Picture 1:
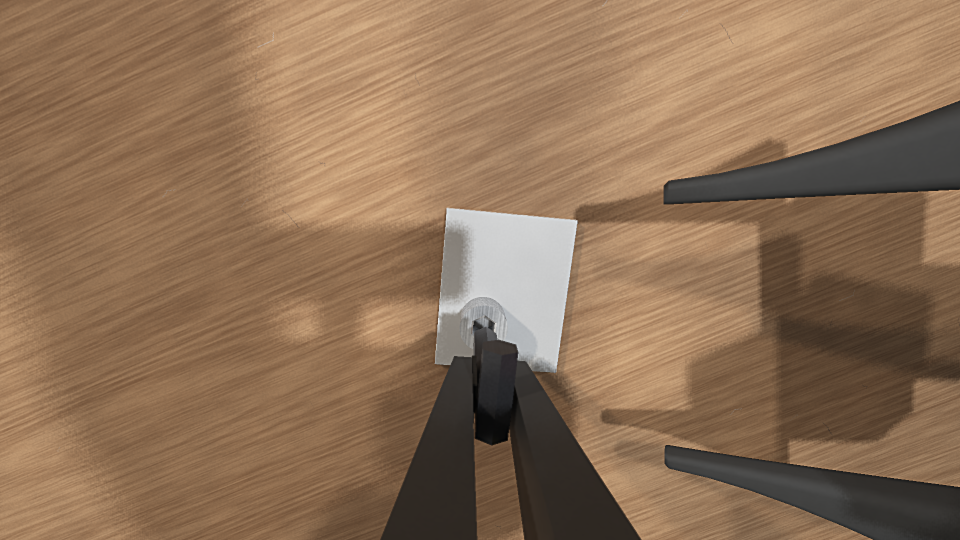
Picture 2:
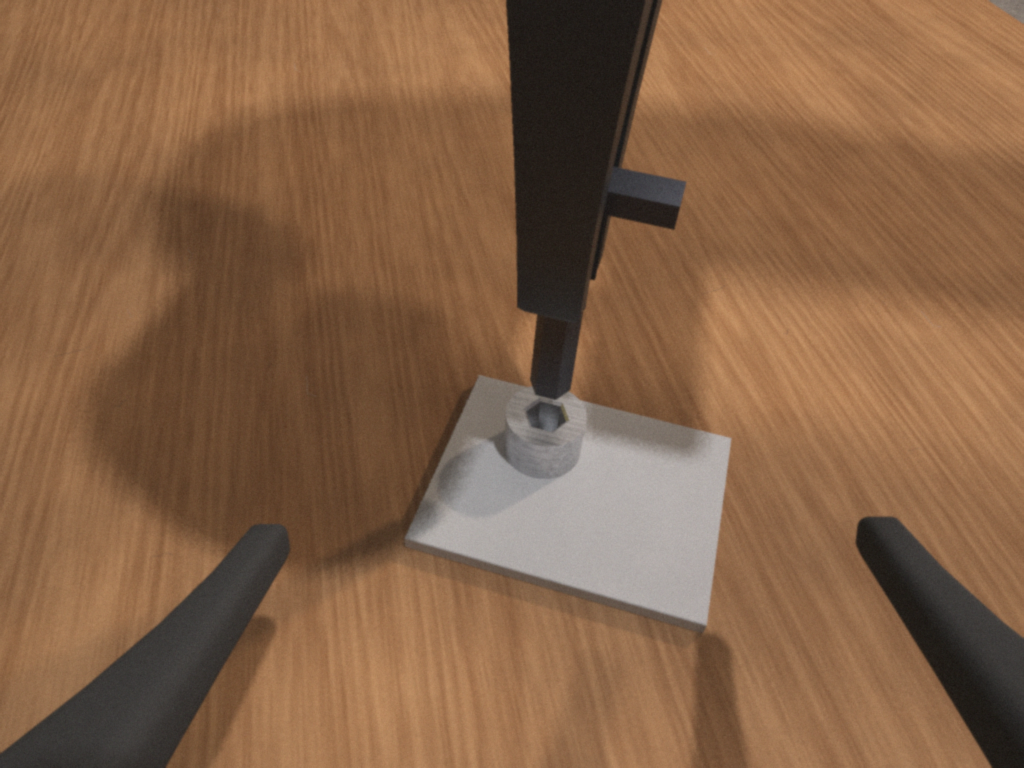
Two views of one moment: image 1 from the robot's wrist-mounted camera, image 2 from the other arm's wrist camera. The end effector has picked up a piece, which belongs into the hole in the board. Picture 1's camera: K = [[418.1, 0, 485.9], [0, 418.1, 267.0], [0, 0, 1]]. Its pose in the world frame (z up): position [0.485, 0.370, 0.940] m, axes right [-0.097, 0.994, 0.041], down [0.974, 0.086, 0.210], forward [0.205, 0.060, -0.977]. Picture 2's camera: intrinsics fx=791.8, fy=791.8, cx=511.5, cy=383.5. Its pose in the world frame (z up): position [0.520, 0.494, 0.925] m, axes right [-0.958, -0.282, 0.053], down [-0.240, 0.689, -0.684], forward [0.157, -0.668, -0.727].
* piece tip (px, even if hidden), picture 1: [484, 338]
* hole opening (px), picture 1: [483, 328]
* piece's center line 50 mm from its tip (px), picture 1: [492, 418]
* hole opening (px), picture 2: [546, 414]
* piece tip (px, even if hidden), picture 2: [549, 386]
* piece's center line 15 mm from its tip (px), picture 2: [556, 334]
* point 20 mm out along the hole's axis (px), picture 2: [554, 349]
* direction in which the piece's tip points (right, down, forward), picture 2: [-0.06, 0.68, 0.73]
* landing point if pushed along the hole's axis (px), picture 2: [546, 414]
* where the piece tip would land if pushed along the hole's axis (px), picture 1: [483, 328]
